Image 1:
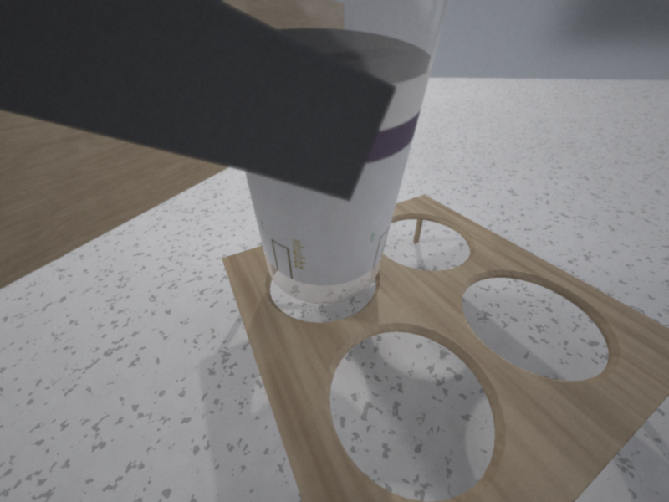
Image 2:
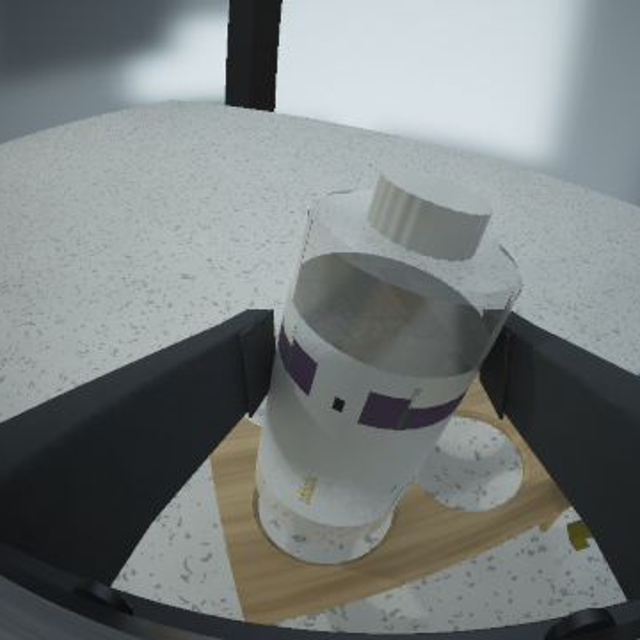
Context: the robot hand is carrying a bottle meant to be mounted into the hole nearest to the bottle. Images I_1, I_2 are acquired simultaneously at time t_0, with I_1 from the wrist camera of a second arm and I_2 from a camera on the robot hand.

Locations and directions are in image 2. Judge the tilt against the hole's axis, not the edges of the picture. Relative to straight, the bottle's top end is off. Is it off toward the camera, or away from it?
away
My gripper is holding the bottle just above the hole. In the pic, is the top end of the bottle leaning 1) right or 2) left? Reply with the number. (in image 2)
1
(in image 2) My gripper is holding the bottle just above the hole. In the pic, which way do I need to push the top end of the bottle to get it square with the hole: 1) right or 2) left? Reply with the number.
2
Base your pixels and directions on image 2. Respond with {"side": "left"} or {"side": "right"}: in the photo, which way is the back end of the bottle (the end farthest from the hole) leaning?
{"side": "right"}
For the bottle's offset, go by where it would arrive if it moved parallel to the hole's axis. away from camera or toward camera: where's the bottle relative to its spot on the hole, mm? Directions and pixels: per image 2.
away from camera, 1.4 mm
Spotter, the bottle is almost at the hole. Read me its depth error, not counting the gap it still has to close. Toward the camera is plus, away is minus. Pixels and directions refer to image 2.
-1.4 mm
